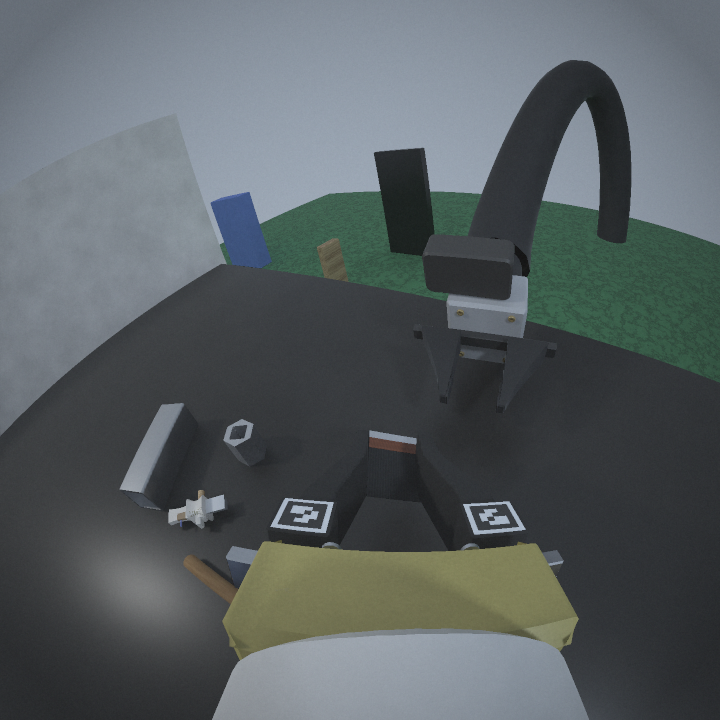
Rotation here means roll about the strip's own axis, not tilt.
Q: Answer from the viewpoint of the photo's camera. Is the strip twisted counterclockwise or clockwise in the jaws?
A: clockwise
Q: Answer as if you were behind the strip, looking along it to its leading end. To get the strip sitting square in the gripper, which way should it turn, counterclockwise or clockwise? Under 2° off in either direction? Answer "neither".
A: counterclockwise
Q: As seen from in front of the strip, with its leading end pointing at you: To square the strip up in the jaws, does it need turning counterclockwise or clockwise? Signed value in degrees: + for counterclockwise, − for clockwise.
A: -15.1
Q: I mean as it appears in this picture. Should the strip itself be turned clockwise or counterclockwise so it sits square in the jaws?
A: counterclockwise
